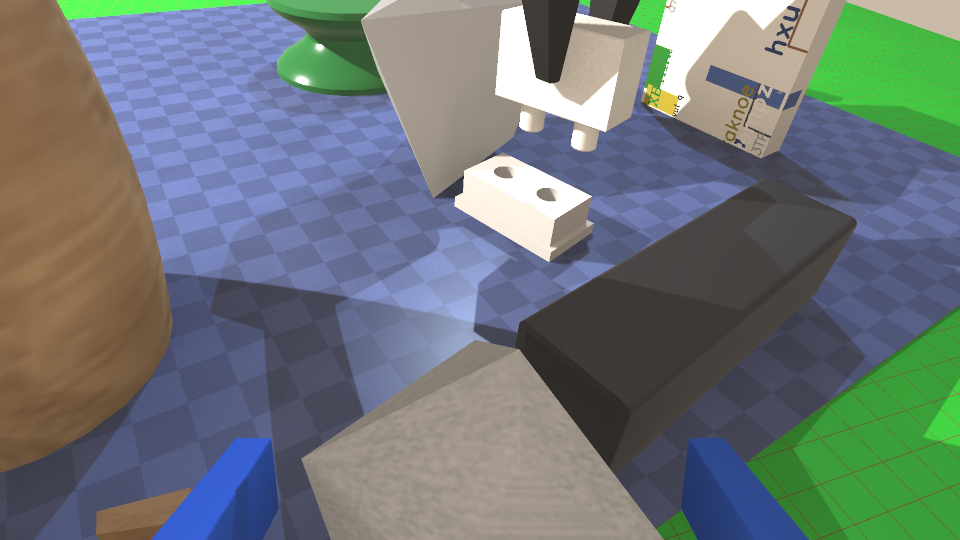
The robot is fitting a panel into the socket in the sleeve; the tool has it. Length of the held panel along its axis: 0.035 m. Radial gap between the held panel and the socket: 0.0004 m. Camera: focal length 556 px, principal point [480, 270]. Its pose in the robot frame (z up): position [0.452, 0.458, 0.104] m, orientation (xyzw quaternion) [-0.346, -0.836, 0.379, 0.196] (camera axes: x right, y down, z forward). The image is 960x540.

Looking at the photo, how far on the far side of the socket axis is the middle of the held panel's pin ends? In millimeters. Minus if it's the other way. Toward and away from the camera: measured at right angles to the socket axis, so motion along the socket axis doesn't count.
-5
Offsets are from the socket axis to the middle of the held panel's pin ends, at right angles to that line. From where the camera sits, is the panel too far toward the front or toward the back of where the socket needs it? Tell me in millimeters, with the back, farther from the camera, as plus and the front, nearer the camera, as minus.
-5 mm
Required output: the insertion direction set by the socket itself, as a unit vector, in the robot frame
[0.00, 0.00, -1.00]
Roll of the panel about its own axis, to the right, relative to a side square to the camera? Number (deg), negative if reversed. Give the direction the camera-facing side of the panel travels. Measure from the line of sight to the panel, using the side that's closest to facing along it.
-29
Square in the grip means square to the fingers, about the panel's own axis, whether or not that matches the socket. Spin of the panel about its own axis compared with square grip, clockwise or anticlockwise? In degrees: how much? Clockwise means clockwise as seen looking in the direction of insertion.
9° anticlockwise
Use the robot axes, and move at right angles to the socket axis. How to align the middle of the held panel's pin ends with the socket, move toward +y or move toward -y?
-y
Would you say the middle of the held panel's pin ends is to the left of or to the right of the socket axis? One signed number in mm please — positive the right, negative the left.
7
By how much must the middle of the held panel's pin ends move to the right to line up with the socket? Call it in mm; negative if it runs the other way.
-7
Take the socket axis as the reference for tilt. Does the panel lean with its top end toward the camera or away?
away
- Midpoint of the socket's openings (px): [526, 183]
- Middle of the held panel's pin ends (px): [556, 137]
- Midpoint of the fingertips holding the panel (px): [572, 76]
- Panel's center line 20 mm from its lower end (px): [566, 73]
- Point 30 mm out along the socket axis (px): [538, 99]
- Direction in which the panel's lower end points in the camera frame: [-0.06, 0.79, 0.60]
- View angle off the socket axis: 60°
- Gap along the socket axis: 20 mm
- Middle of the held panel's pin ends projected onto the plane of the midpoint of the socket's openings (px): [547, 193]
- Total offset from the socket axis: 9 mm
